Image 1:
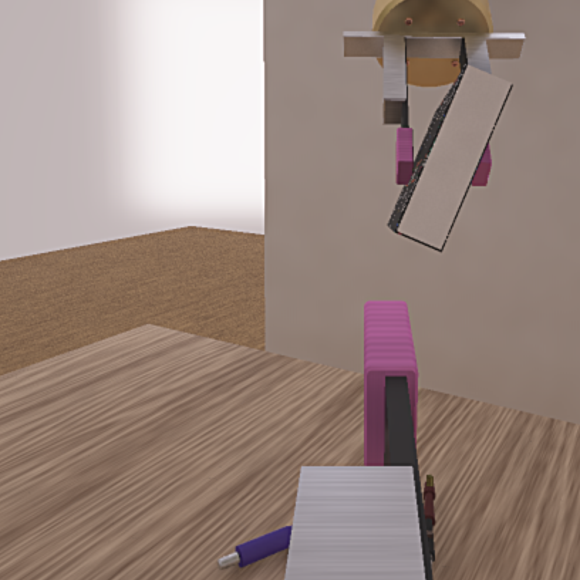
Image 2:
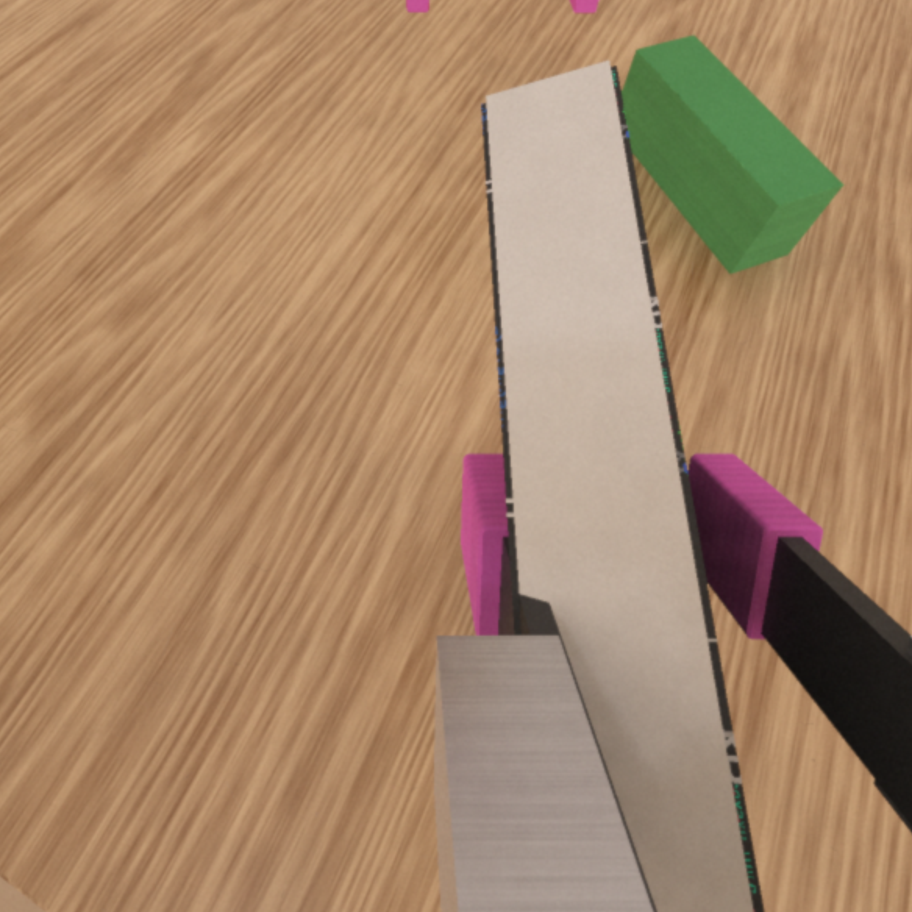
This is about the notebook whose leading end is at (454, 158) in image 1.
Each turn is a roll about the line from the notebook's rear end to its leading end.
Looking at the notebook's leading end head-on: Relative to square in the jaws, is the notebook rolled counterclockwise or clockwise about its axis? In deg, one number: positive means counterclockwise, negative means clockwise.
-22
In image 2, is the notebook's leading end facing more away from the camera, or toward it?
away
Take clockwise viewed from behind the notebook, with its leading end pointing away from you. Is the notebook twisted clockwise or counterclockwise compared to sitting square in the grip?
counterclockwise
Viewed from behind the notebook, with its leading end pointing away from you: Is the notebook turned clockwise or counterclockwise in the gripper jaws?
counterclockwise
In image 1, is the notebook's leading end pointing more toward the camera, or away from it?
toward
